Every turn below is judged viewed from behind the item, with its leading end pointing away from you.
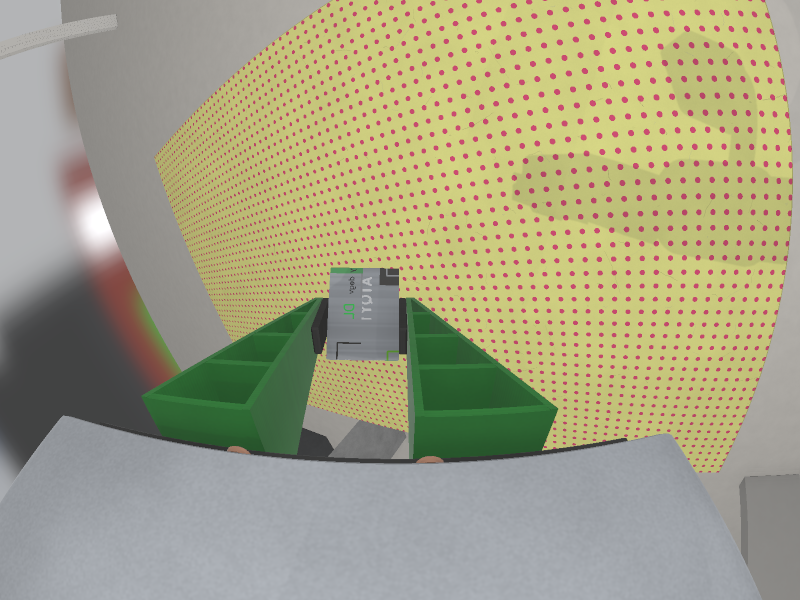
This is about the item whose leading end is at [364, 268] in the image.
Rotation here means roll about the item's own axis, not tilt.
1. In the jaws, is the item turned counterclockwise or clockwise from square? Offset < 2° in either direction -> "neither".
Clockwise
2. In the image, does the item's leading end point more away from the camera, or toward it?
Away
